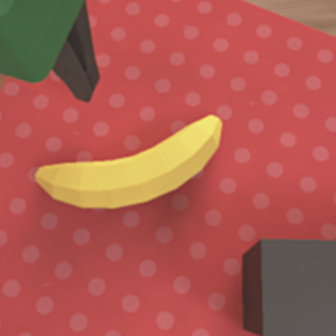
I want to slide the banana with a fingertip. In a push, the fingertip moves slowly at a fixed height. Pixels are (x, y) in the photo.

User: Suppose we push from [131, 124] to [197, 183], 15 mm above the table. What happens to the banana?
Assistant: It slides, and turns clockwise by about 40° (seen from above).
